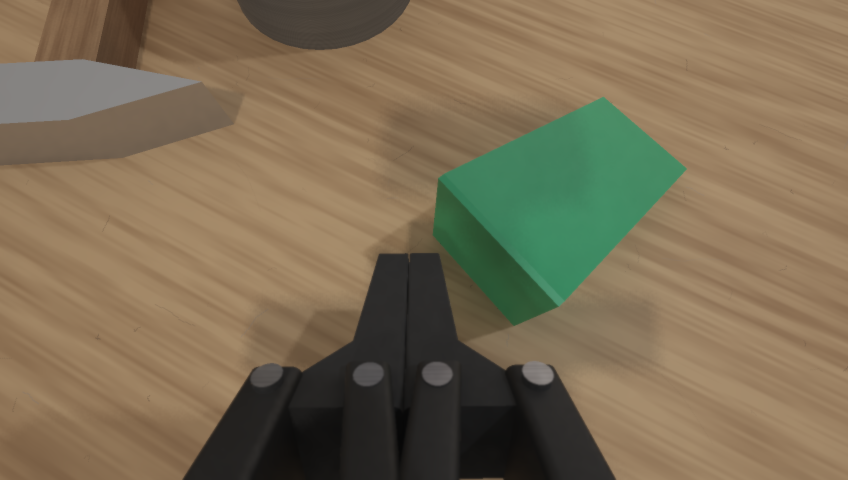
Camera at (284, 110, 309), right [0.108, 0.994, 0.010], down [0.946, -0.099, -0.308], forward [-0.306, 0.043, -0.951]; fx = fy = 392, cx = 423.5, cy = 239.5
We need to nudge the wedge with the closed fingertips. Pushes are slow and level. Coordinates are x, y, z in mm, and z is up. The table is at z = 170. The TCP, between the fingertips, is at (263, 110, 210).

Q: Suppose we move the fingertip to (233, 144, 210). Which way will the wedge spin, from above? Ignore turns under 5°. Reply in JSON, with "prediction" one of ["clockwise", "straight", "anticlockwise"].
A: {"prediction": "clockwise"}

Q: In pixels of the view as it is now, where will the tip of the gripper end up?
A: (520, 164)
